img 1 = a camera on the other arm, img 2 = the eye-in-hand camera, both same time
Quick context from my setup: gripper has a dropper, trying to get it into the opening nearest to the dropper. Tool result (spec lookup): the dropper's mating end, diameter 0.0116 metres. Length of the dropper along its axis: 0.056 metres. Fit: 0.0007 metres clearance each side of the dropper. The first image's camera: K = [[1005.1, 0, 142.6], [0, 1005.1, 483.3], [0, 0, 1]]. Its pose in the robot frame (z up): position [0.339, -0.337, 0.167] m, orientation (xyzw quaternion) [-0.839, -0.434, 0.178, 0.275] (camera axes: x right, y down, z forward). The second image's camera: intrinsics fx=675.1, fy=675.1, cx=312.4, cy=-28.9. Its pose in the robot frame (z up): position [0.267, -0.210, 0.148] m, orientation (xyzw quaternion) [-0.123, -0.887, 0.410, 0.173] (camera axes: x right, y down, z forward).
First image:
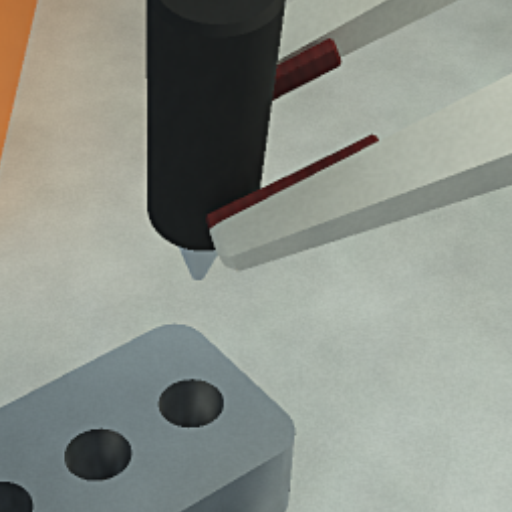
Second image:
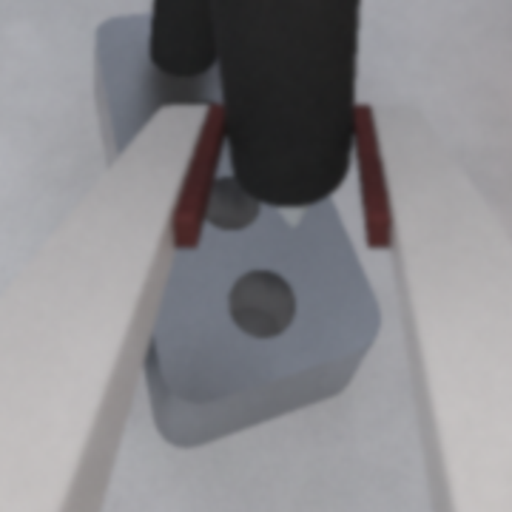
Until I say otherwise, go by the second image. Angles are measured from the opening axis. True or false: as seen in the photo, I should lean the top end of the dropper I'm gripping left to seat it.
False
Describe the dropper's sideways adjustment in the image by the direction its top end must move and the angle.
Right, 11°
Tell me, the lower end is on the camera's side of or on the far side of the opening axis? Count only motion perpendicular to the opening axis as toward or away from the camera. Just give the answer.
Camera's side
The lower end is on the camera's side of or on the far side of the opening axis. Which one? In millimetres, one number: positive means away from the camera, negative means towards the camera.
-1.9
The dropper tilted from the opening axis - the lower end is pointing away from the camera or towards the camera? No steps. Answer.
Away
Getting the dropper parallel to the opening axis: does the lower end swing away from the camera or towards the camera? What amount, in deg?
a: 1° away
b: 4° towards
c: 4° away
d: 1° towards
b
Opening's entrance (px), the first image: [191, 403]
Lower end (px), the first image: [198, 275]
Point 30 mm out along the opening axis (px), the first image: [187, 285]
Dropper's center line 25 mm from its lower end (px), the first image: [204, 168]
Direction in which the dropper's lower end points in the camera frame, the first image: [0.01, 0.45, 0.89]
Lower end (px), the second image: [293, 218]
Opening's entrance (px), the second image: [262, 302]
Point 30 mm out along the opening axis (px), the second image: [292, 214]
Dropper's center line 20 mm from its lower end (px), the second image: [290, 139]
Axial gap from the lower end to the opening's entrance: 31.9 mm
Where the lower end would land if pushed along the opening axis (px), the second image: [261, 313]
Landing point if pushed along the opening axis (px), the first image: [200, 401]
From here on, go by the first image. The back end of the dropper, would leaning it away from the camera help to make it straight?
Yes
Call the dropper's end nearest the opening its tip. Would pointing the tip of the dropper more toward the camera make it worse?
No
